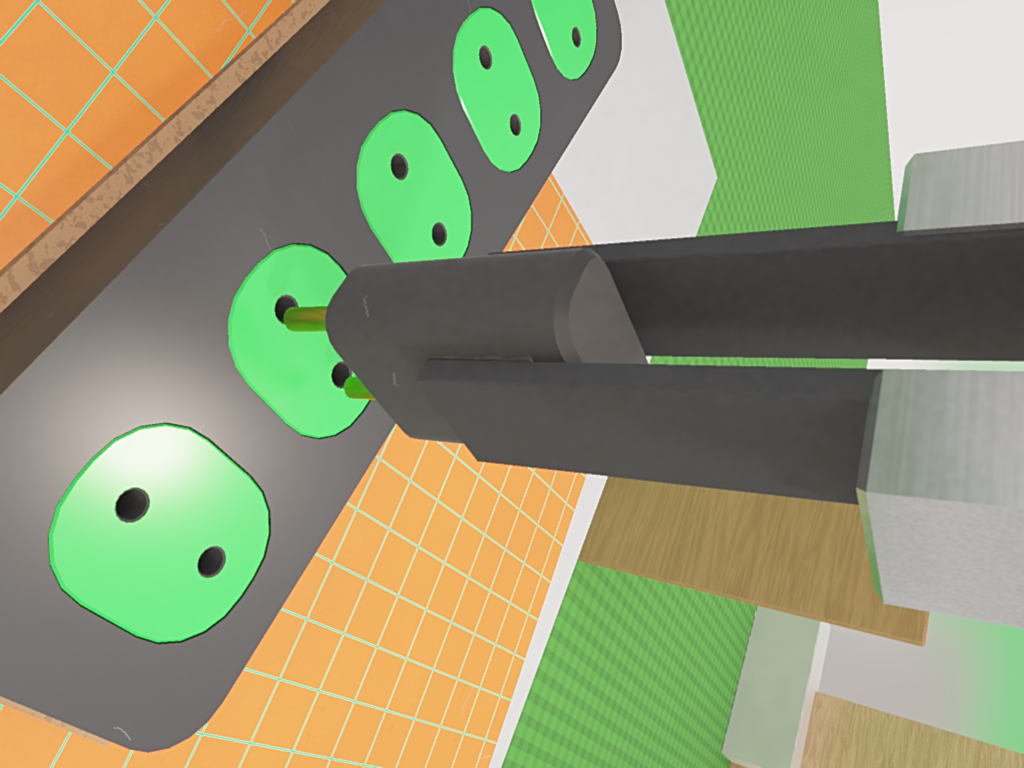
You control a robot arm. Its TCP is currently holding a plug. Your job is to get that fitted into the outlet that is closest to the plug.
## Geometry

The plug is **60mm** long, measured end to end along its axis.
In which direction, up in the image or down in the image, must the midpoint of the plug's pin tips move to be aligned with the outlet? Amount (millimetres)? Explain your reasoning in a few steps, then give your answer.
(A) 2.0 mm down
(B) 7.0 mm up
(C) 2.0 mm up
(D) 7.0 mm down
Tip at (322, 355), outlet at (315, 343)
Gap along the axis ≈ 7.5 mm
Pushed straight in, it lands at (295, 352)
Its miss has a component of 10.5 px down in the image
Scale that way ≈ 5.15 px/mm
Offset = 10.5 / 5.15 = 2.0 mm
Final answer: C

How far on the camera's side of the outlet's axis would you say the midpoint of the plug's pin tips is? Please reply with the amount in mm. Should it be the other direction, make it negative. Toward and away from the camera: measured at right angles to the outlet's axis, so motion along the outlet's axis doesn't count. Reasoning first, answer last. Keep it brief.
Tip at (322, 355), outlet at (315, 343)
Gap along the axis ≈ 7.5 mm
Pushed straight in, it lands at (295, 352)
Its miss has a component of 18.8 px towards the camera
Scale that way ≈ 4.1 px/mm
Offset = 18.8 / 4.1 = 4.6 mm
Final answer: +4.6

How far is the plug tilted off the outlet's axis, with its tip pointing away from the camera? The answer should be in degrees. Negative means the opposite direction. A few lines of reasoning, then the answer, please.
If it were straight, the plug would be seen about 41° from end-on
It's seen about 42° from end-on
Its back end leans 42 - 41 = 1° away from the camera, so its tip points towards the camera
Final answer: -1
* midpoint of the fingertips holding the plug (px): (482, 356)
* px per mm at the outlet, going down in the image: 5.1
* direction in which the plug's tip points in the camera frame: [-0.84, -0.03, 0.55]
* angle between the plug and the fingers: 0 deg
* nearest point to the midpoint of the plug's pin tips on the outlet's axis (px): (341, 345)
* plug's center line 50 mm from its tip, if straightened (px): (551, 375)
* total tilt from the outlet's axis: 3 deg
